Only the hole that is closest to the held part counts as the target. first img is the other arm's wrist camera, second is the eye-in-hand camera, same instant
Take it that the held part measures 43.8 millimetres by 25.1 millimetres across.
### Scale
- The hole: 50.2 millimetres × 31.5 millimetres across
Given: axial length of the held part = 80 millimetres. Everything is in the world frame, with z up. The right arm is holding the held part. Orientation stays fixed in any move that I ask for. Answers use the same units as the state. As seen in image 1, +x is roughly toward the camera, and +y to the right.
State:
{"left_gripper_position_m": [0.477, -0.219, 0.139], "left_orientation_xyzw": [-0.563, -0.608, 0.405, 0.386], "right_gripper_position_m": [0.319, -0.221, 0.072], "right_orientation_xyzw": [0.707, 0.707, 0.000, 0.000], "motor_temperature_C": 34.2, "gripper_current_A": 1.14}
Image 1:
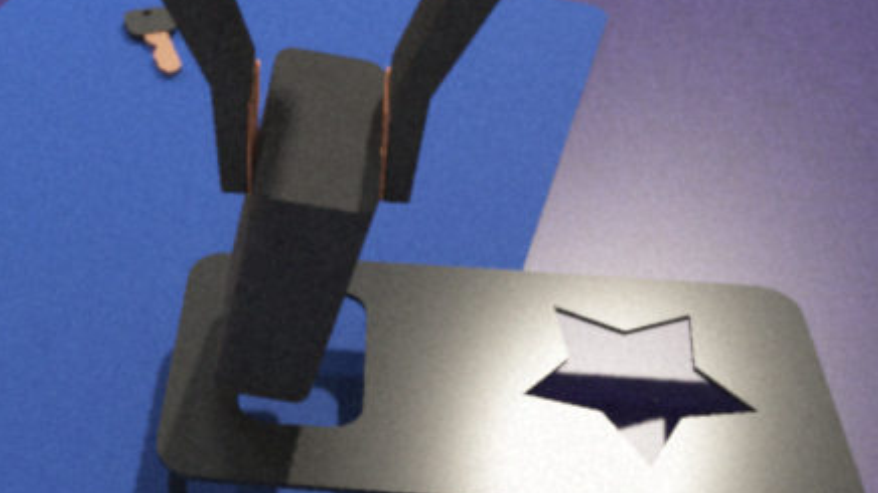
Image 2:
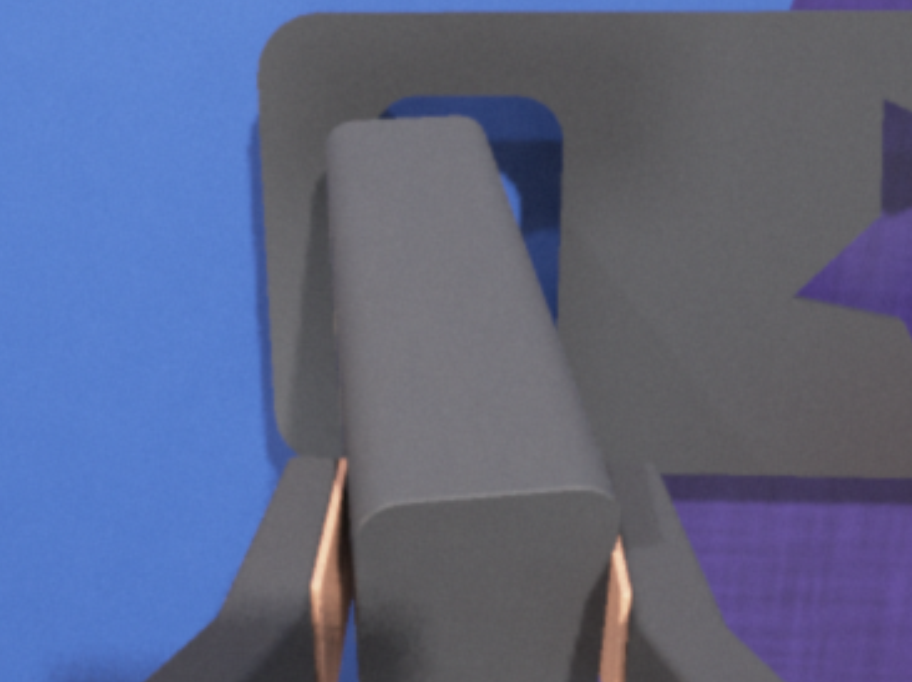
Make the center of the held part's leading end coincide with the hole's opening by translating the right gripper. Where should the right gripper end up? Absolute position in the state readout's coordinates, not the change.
[0.322, -0.211, 0.066]
